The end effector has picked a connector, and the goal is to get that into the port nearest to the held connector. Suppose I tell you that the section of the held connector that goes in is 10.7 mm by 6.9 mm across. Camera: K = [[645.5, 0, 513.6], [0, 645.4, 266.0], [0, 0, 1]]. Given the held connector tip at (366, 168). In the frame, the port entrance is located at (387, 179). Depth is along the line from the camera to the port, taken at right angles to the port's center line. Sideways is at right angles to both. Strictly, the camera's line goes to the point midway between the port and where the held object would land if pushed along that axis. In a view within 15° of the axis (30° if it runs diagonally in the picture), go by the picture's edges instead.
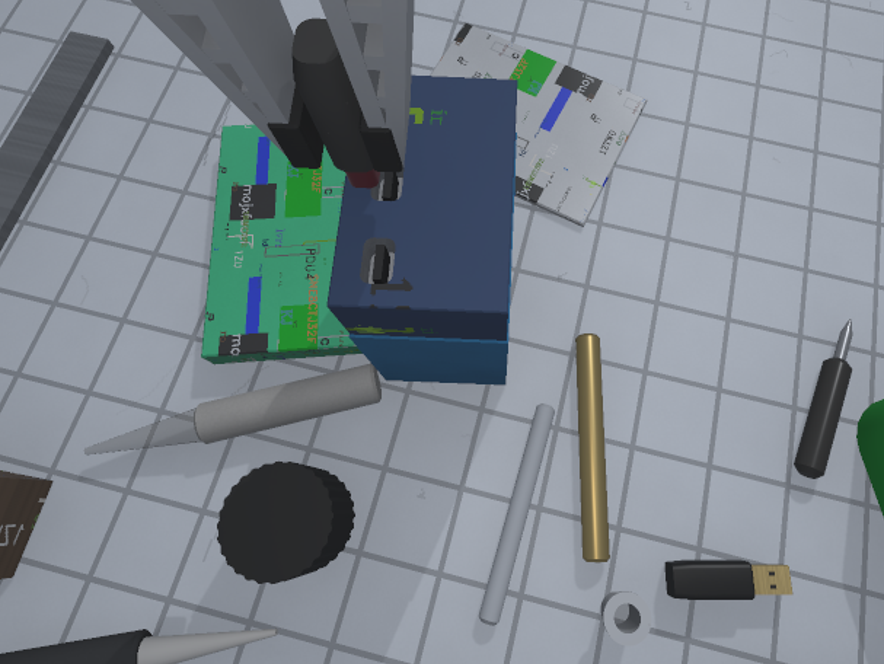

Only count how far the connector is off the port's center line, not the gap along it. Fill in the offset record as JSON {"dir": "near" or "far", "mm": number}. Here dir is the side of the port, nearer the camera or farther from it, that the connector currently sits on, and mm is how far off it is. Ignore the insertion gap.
{"dir": "far", "mm": 4}
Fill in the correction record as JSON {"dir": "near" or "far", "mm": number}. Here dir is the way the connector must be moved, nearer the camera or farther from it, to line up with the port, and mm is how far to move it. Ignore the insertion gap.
{"dir": "near", "mm": 4}
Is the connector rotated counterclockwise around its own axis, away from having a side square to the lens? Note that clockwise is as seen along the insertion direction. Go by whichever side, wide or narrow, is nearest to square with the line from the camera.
No
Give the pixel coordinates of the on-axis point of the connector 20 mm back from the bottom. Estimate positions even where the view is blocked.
(347, 120)
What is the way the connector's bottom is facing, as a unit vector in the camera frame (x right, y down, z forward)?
[-0.02, 0.35, 0.94]
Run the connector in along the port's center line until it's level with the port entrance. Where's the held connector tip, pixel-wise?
(367, 171)
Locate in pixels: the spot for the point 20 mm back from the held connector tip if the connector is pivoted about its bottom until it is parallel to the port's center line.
(347, 120)
